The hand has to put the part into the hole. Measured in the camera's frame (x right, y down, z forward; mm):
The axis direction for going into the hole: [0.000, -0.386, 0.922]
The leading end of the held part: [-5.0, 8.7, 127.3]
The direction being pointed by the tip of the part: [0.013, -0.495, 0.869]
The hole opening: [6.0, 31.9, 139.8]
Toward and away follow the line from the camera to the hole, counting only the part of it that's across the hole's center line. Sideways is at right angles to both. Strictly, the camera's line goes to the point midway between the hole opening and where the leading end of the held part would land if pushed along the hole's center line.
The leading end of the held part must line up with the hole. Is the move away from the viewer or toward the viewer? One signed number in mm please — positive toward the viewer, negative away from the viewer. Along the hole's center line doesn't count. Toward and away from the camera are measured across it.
-26.3

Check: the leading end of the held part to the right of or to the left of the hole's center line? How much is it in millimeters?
left, 10.8 mm

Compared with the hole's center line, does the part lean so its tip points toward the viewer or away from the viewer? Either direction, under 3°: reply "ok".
toward

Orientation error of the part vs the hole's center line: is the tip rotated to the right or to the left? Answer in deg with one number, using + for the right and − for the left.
1
